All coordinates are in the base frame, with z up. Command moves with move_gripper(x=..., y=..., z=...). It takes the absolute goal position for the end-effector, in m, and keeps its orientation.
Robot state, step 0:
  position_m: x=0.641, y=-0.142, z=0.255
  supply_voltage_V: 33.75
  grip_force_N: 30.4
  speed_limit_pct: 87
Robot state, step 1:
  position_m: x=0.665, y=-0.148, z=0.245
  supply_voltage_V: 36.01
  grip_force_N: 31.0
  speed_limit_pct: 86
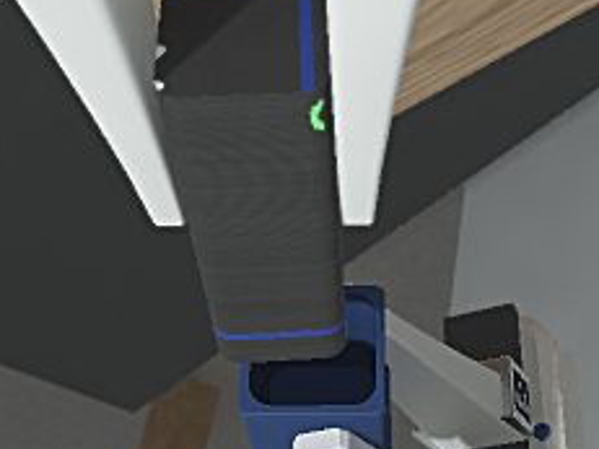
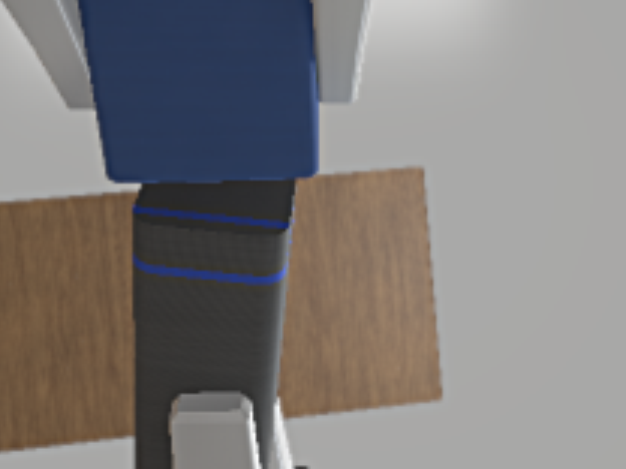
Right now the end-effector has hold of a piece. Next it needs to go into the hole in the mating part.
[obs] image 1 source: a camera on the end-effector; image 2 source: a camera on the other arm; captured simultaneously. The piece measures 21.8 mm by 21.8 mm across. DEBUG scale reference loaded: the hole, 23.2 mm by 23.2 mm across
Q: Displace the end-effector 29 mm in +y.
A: move_gripper(x=0.665, y=-0.119, z=0.245)
